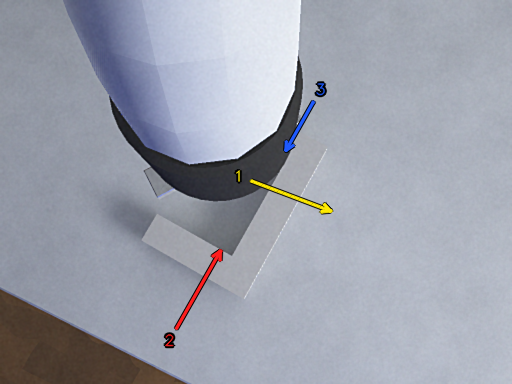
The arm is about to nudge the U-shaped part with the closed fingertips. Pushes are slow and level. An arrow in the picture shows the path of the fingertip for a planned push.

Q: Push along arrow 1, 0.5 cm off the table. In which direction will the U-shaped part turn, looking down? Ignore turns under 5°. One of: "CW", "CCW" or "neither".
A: CW
